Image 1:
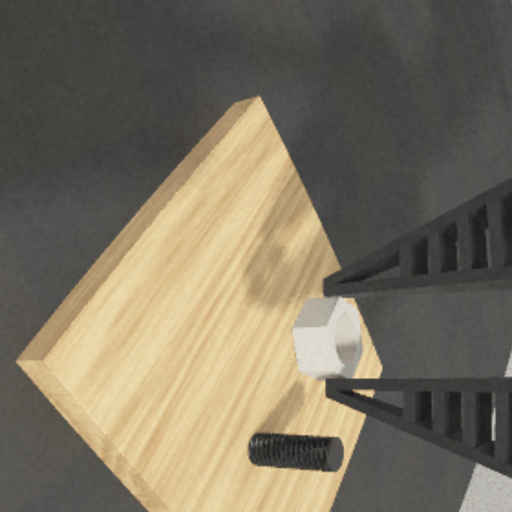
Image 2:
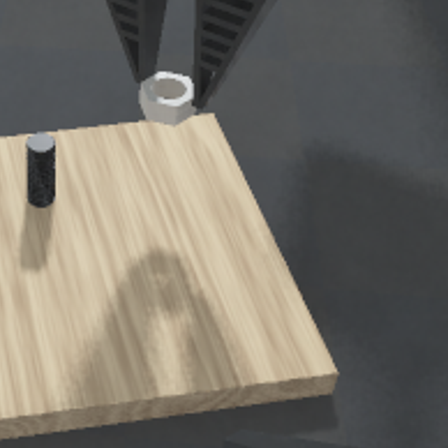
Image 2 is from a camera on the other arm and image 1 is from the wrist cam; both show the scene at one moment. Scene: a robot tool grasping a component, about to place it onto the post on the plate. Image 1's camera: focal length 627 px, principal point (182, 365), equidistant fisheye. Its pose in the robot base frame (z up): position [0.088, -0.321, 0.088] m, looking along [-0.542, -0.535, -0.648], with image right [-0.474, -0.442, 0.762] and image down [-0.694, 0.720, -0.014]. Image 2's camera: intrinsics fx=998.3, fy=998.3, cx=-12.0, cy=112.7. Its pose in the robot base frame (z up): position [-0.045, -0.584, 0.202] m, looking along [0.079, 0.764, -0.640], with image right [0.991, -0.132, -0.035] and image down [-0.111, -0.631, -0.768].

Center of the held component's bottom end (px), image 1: (311, 340)
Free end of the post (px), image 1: (336, 454)
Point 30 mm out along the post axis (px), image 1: (473, 462)
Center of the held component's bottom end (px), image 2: (166, 109)
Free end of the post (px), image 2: (40, 142)
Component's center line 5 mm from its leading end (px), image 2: (168, 94)
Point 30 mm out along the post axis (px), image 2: (40, 49)
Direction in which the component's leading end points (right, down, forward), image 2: [0.03, 0.77, 0.64]
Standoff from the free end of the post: 7 mm
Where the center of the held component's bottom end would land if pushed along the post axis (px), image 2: (164, 128)
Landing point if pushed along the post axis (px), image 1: (278, 342)
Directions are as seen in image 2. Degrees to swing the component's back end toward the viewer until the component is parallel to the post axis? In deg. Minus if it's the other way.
0
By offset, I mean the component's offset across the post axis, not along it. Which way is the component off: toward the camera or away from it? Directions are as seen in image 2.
Away from the camera, 8 mm.
